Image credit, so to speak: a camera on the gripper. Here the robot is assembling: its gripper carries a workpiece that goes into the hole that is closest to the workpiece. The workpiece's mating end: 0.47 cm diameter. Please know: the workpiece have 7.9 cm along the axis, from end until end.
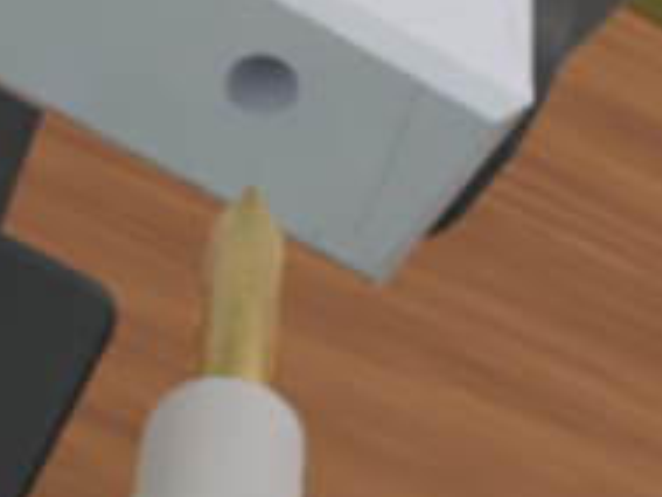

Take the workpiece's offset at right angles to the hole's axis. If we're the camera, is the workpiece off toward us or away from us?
away from us
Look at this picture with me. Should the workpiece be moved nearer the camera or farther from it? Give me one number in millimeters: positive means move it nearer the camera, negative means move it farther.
+1.8 mm
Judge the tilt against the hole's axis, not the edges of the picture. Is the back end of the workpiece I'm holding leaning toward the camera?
Yes.
